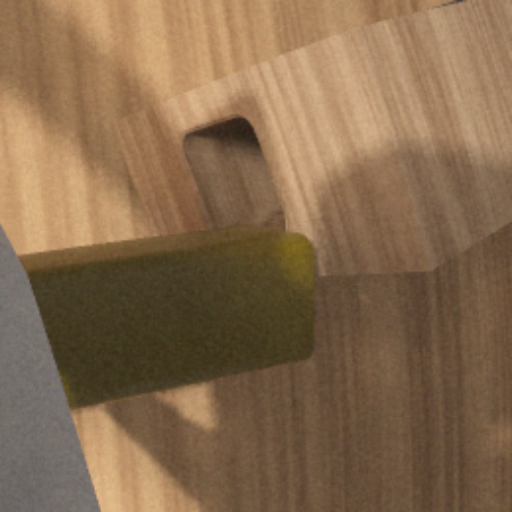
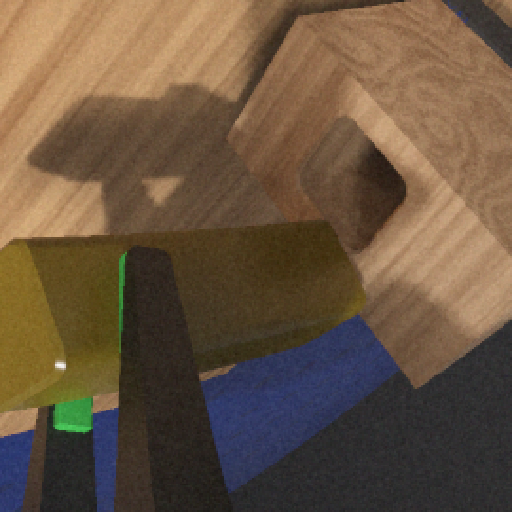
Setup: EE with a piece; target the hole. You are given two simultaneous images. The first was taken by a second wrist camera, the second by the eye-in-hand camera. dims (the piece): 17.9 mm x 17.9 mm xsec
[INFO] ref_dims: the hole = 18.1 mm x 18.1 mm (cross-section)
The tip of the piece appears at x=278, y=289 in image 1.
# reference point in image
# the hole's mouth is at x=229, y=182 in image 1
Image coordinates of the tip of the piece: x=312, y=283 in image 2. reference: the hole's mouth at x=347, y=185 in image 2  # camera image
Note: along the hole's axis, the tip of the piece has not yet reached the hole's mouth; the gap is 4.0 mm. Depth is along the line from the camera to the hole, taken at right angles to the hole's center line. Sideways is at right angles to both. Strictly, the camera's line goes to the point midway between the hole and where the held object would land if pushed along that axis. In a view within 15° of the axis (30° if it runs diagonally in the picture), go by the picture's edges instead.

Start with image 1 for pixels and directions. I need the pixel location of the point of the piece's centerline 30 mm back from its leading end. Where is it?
x=93, y=321

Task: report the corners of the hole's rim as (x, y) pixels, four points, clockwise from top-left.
x=175, y=137, x=245, y=114, x=287, y=233, x=214, y=243

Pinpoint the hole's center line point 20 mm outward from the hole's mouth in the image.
x=125, y=226

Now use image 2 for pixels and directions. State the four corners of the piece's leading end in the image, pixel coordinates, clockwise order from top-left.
x=261, y=264, x=326, y=218, x=368, y=302, x=298, y=344

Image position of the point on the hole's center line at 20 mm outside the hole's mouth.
x=263, y=215

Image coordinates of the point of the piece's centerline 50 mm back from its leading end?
x=87, y=319

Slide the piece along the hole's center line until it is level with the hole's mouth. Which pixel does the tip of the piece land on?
x=327, y=276

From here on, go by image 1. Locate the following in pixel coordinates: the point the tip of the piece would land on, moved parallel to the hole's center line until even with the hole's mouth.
x=296, y=280

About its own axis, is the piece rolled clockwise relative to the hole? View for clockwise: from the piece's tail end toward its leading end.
yes

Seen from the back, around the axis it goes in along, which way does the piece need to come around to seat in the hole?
Counterclockwise

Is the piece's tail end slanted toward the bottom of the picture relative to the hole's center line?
no

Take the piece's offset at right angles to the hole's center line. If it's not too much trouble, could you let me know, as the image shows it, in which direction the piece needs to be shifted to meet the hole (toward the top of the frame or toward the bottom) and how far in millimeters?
Toward the top of the frame, 17 mm

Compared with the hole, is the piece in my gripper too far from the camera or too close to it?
It's too close to the camera.

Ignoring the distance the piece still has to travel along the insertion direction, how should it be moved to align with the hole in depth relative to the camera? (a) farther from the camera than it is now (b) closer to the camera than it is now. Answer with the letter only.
a

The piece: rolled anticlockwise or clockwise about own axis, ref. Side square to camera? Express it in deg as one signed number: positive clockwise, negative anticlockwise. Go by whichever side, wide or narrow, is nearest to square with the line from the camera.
14
